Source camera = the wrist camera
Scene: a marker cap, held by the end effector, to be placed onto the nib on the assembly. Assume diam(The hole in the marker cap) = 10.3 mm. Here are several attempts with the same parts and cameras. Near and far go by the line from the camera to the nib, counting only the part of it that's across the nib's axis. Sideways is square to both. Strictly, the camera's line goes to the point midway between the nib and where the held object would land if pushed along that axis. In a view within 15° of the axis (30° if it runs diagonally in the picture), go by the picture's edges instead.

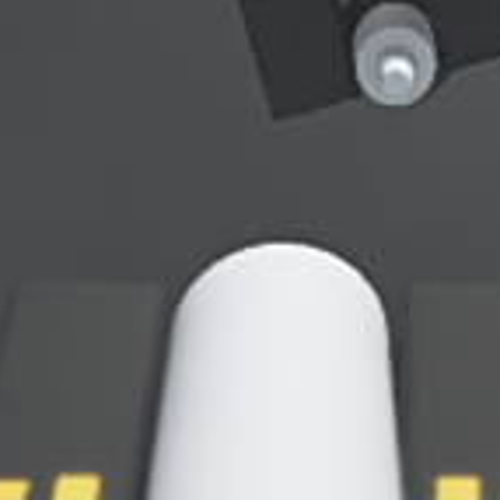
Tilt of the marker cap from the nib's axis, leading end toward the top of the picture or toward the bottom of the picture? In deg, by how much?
12.1° up

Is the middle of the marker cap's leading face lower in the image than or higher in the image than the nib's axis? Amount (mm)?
5 mm lower

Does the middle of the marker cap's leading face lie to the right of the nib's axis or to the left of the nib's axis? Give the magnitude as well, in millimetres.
8 mm left

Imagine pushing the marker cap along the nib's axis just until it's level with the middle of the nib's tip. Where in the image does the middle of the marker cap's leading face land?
[314, 132]

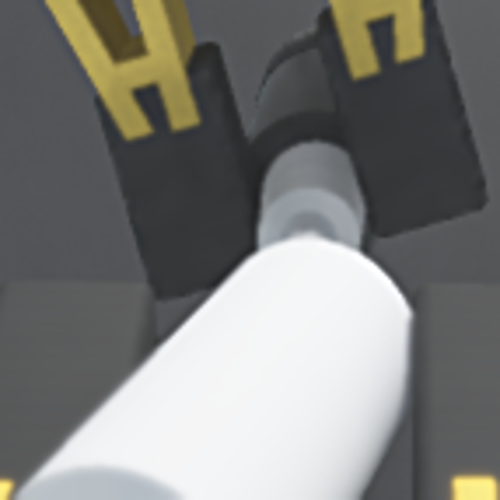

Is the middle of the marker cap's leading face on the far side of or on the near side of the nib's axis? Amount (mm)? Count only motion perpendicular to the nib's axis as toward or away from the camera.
1 mm to the near side

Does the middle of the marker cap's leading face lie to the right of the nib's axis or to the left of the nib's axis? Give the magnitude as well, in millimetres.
1 mm right

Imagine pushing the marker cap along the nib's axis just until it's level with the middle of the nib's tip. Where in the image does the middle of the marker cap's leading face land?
[324, 267]

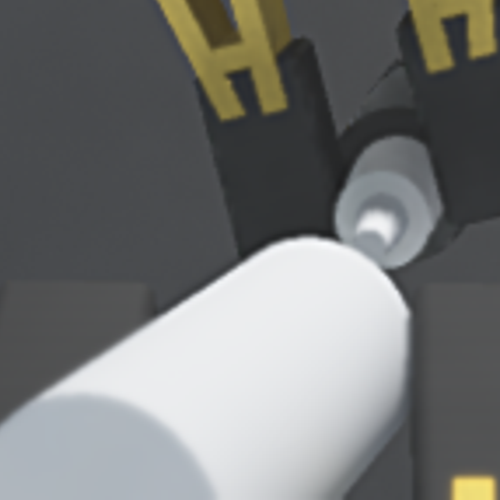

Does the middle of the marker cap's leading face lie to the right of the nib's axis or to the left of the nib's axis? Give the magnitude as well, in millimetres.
0 mm

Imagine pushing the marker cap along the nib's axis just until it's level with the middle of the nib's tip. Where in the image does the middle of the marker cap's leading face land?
[368, 244]

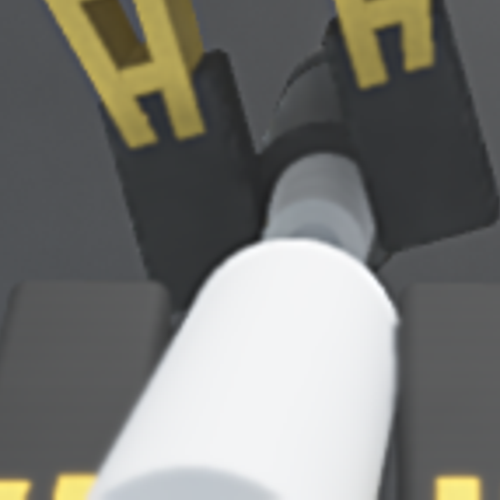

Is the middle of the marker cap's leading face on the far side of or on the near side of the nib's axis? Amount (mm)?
0 mm

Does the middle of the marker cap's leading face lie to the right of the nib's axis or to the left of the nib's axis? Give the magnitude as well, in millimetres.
0 mm

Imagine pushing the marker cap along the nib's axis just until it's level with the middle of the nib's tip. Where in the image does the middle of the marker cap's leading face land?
[310, 286]

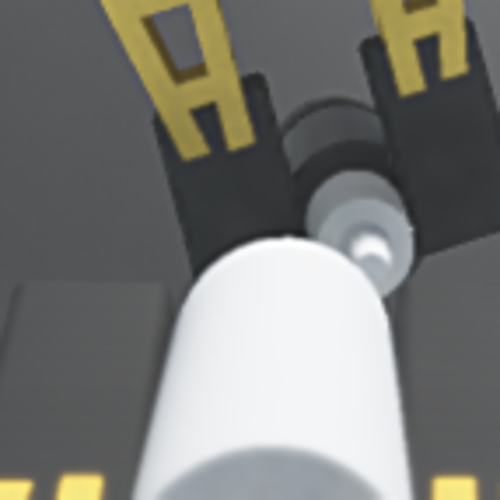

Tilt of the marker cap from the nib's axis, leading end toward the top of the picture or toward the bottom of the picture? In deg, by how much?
4.9° up

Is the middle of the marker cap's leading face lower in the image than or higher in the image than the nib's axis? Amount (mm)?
1 mm lower

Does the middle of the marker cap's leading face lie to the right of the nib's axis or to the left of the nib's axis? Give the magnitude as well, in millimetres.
7 mm left

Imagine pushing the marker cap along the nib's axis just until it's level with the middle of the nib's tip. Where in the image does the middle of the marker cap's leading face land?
[277, 279]

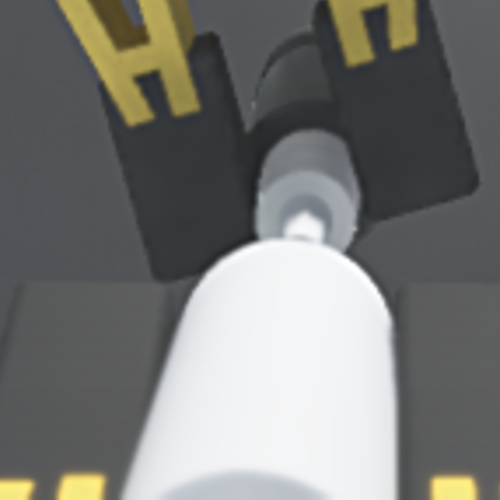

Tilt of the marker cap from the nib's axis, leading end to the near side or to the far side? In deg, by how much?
0.0°

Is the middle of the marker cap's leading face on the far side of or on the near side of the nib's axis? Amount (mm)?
0 mm

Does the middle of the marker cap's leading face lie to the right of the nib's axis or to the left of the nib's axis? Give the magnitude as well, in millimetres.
0 mm

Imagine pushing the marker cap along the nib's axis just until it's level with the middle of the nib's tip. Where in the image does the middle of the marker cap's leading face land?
[300, 251]

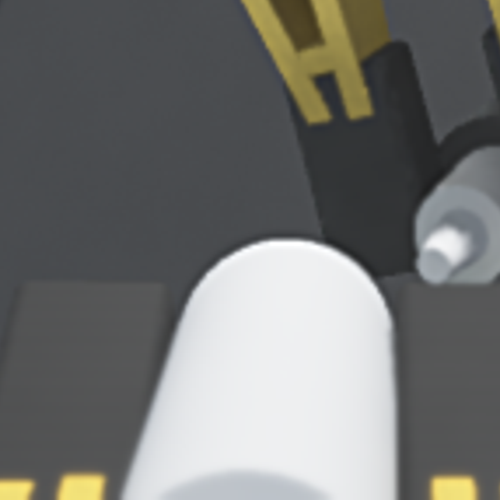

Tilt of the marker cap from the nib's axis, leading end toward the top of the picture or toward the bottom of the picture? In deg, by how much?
1.0° up

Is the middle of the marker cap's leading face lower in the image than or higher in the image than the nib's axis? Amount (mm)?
0 mm

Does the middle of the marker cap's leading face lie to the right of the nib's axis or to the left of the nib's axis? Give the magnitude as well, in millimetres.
4 mm left

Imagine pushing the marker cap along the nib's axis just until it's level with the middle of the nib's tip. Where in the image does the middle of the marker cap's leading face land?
[387, 254]

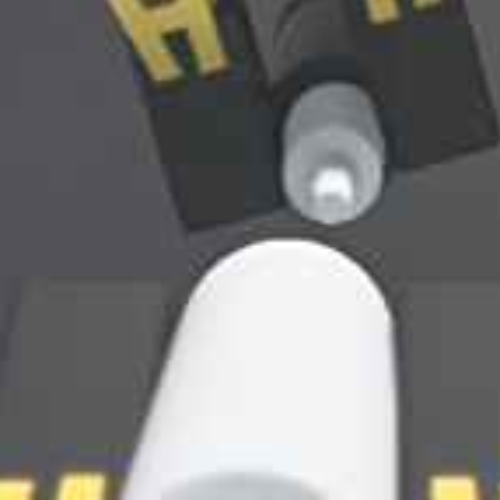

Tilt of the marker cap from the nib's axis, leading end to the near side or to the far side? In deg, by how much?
2.8° to the far side

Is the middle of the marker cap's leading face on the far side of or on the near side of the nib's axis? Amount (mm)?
2 mm to the far side

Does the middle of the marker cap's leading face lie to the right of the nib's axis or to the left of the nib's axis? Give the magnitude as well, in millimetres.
2 mm left

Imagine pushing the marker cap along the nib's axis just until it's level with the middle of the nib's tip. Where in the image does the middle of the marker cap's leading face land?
[299, 229]
